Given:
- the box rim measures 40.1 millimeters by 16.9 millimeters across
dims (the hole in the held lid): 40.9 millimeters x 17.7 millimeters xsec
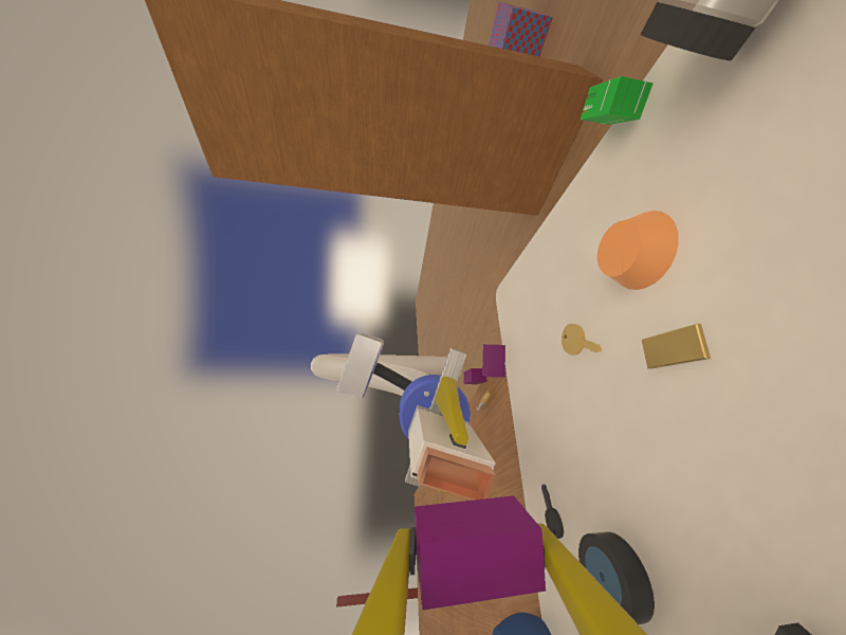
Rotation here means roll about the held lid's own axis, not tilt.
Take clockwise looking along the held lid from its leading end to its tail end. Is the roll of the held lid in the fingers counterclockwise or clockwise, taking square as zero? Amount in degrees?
clockwise, 0.4 degrees

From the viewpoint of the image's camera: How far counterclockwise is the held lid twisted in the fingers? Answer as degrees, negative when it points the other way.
0.4
